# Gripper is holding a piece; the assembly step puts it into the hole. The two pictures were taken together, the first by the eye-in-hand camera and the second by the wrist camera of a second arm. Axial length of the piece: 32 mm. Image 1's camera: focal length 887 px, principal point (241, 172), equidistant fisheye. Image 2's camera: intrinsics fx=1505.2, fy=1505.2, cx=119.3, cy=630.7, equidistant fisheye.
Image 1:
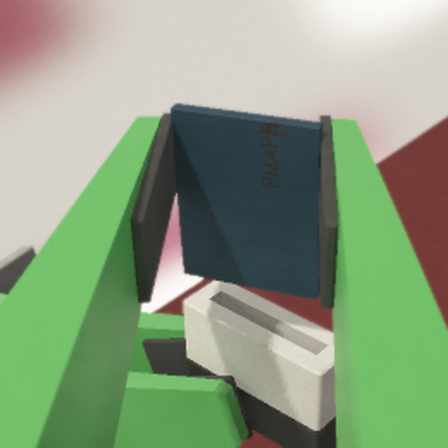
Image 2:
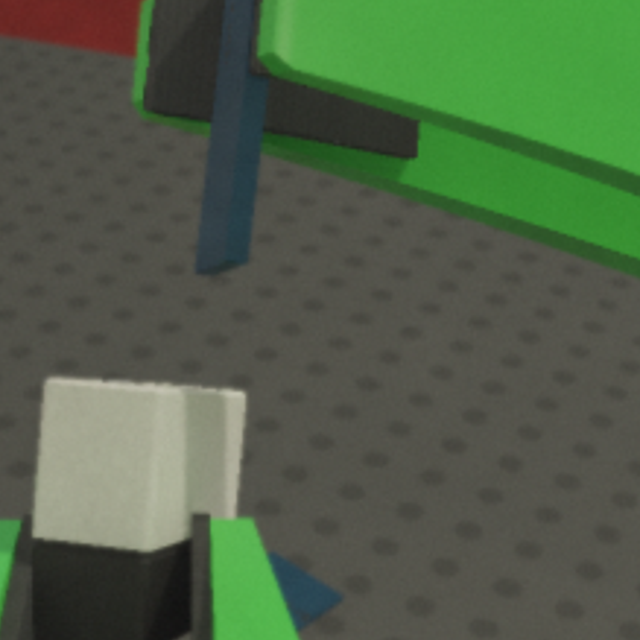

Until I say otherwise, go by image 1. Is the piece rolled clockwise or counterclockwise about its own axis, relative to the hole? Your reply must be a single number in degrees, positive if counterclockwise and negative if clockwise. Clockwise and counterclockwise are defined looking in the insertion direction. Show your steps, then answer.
Across its leading end, its midline runs from (186, 271) to (318, 297)
Matched to the hole, that would run from (199, 258) to (306, 311)
So it's rolled about 21° counterclockwise
Answer: 21
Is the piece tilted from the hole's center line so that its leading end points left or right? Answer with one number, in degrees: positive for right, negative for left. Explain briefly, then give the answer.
Leading end at (250, 284)
30 mm back along its center line: (245, 126)
If it were straight, that would be at (248, 124)
The difference has a component of 3.2 px left
At about 6.56 px/mm, that's 3.2 / 6.56 = 0.5 mm
Its rear end leans asin(0.5 / 30) = 1° that way, so its leading end points right
Answer: 1
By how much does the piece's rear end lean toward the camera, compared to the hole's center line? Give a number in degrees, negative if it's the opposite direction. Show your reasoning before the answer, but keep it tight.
If it were straight, the piece would be seen about 54° from end-on
It's seen about 53° from end-on
Its rear end leans 54 - 53 = 1° toward the camera, so its leading end points away from the camera
Answer: 1
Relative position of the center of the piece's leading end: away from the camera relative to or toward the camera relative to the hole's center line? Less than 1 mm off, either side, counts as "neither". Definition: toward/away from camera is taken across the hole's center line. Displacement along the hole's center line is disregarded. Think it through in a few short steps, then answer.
Image 1: leading end at (250, 284), hole at (266, 321)
Image 2: leading end at (218, 269), hole at (155, 385)
Let g be the gap along the axis, d the offset away from image 1's camera, and s the offset to the right in image 1
s ≈ -2.7 mm
In image 1 it looks 6.4 mm out along the axis: 0.78 g + 0.62 d + 0.01 s = 6.4
In image 2 it looks 5.0 mm across the axis (right is positive): -0.91 d - 0.42 s = 5.0
Solving: g = 11.6 mm, d = -4.2 mm
Answer: toward
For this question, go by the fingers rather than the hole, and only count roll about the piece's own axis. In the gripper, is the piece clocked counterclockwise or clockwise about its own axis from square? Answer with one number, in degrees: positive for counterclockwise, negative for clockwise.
-17
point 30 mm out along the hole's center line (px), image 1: (266, 176)
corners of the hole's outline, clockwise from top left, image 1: (208, 299), (221, 290), (328, 345), (316, 355)
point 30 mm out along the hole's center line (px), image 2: (182, 75)
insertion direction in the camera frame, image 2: [-0.09, 0.98, 0.17]
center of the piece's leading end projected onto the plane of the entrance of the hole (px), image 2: (207, 390)
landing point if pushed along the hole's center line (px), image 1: (251, 336)
